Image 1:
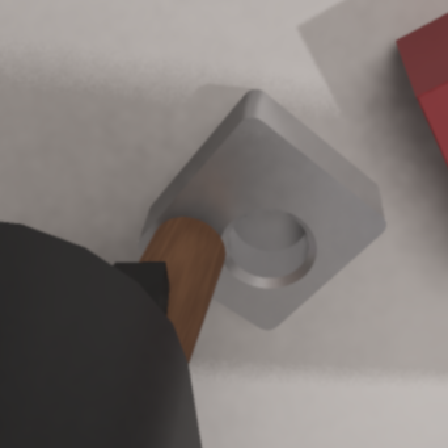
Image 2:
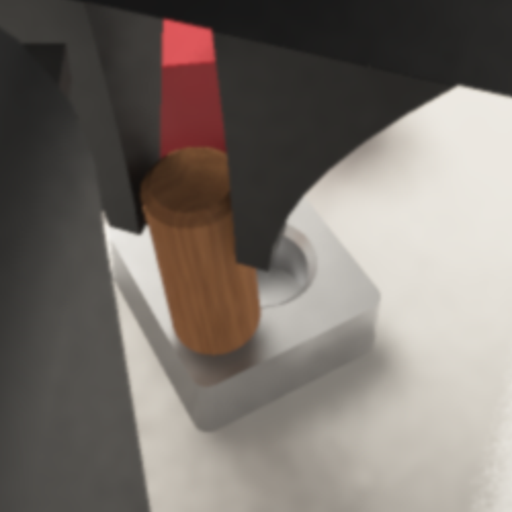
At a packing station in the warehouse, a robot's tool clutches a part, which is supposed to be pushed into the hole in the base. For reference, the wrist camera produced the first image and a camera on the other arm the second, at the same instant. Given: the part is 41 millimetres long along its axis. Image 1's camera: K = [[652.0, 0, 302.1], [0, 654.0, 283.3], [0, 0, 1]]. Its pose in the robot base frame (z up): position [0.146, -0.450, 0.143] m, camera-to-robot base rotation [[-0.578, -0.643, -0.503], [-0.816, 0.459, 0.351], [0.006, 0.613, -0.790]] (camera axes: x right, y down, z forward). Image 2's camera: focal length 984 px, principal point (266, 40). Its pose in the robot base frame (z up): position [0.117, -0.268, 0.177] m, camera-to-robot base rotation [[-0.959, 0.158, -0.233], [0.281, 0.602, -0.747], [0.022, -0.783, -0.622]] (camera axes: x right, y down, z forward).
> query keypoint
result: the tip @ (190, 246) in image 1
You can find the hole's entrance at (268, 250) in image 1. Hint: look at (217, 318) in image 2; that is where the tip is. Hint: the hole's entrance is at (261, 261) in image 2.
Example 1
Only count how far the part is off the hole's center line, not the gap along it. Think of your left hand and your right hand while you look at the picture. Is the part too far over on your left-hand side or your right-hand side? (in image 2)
It's too far over on the left-hand side.
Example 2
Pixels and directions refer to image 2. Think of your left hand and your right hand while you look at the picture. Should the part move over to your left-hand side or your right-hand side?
It should move over to the right-hand side.
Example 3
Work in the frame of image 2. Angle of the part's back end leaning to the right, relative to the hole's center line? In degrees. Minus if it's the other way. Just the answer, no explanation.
-5
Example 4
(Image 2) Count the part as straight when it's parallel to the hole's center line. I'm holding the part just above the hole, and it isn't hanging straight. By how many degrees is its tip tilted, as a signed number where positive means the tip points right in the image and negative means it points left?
5°
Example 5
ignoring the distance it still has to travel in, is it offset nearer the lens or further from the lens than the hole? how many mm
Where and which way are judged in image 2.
nearer the lens, 15.8 mm
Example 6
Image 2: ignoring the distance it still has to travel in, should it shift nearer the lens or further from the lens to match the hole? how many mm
further from the lens, 15.8 mm
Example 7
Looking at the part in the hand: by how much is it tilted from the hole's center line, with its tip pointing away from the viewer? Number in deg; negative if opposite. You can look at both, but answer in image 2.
4
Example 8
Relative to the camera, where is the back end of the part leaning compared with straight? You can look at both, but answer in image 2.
Toward the camera
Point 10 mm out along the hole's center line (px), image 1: (266, 275)
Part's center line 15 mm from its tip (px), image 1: (174, 282)
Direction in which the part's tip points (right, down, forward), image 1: [0.09, -0.56, 0.82]
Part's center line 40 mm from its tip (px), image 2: (192, 185)
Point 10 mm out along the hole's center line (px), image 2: (262, 228)
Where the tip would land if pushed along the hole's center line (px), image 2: (217, 326)
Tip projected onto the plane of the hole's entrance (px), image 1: (191, 240)
